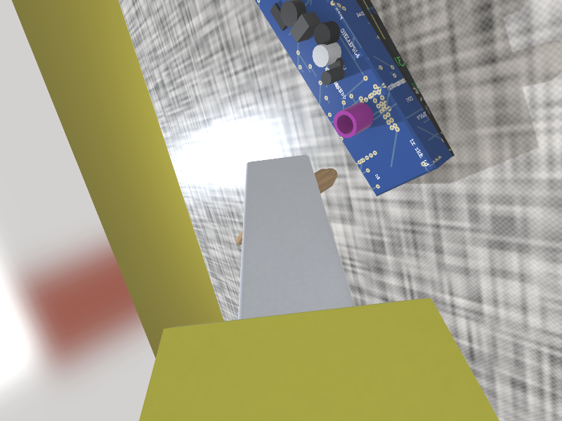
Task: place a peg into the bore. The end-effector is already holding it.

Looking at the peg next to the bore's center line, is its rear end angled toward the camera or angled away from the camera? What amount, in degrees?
0°
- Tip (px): (333, 173)
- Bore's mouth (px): (344, 124)
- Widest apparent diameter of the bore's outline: 20 px
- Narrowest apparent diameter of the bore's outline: 15 px
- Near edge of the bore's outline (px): (351, 120)
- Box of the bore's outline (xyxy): [336, 114, 353, 134]
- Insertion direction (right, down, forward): [0.71, -0.44, 0.55]
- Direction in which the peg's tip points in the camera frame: [0.71, -0.44, 0.55]
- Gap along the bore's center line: 13.6 mm
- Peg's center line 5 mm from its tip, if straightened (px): (322, 179)
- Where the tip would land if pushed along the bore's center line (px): (358, 157)
